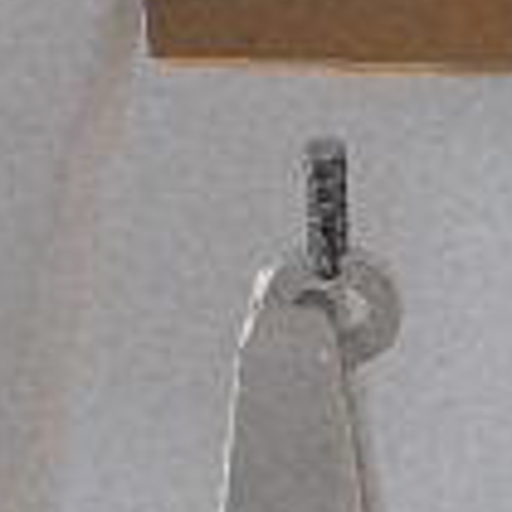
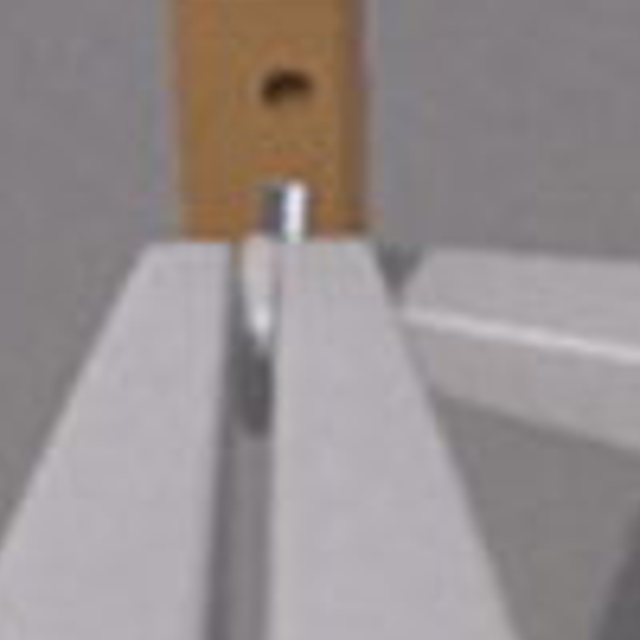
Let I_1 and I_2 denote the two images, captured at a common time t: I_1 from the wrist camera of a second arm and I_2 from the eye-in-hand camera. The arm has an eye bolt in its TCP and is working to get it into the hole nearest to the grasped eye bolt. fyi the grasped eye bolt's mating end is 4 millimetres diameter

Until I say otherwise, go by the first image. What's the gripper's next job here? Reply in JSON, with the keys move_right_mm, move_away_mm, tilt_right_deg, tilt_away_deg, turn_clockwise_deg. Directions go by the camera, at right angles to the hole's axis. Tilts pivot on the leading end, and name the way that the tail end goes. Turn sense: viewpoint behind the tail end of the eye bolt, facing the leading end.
{"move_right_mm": -4.1, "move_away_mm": 0.6, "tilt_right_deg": -1, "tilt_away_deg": -3, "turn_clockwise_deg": 0}
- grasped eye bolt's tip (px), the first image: (324, 146)
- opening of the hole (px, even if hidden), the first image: (279, 50)
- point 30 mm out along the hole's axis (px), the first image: (288, 316)
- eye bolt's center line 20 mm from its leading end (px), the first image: (331, 313)
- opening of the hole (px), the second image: (288, 93)
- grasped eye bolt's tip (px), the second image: (287, 201)
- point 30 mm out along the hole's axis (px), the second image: (277, 290)
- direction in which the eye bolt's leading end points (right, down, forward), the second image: [0.05, -0.50, 0.87]
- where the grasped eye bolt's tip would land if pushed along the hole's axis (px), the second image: (290, 138)
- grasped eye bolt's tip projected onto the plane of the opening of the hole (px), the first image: (322, 51)
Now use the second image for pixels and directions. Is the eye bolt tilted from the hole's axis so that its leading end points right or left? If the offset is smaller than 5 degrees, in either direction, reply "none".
none
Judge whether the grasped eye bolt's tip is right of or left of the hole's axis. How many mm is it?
right, 0.3 mm
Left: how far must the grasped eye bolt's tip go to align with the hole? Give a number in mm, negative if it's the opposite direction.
0.3
